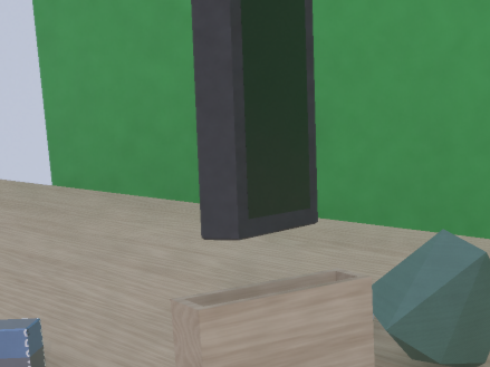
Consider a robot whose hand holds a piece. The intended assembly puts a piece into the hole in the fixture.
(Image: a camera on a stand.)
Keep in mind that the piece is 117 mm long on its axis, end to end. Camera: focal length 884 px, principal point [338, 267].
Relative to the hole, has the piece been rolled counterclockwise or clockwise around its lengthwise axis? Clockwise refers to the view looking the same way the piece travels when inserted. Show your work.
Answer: Across its tip, its midline runs from [249, 230] to [280, 231]
Matched to the hole, that would run from [255, 230] to [273, 232]
So it's rolled about 32° counterclockwise
=> counterclockwise
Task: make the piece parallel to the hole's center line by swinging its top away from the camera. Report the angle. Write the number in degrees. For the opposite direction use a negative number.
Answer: -4
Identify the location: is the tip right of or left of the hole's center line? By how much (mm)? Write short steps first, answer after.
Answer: Tip at [264, 231], hole at [274, 287]
Gap along the axis ≈ 15.7 mm
Pushed straight in, it lands at [267, 286]
Its miss has a component of 6.5 px left
Scale that way ≈ 3.58 px/mm
Offset = 6.5 / 3.58 = 1.8 mm
=> left, 1.8 mm
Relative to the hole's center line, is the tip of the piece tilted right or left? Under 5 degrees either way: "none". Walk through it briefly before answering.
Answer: Tip at [264, 231]
50 mm back along its center line: [258, 47]
If it were straight, that would be at [253, 46]
The difference has a component of 4.6 px right
At about 3.74 px/mm, that's 4.6 / 3.74 = 1.2 mm
Its top leans asin(1.2 / 50) = 1° that way, so its tip points left
=> none
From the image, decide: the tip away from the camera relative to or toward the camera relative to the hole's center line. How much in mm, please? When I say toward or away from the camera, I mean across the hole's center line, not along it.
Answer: away, 2.1 mm
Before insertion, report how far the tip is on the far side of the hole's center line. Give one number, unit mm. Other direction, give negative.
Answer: 2.1
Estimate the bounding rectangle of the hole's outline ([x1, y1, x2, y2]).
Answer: [184, 270, 358, 306]
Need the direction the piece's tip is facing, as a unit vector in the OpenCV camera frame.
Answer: [0.02, 0.99, 0.14]
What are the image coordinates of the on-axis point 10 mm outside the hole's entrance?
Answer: [272, 252]
